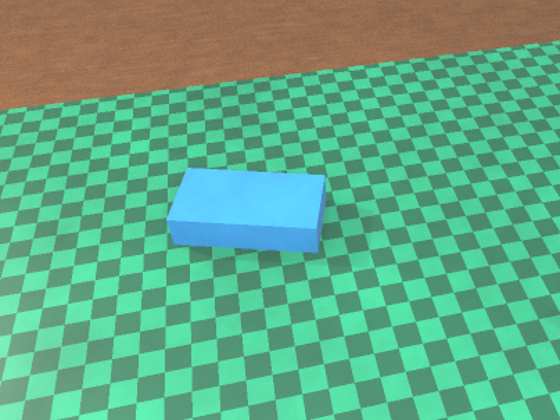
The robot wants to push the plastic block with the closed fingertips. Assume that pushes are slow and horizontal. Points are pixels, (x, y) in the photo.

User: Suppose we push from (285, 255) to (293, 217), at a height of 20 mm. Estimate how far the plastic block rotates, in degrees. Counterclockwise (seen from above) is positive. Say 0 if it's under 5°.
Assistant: 16
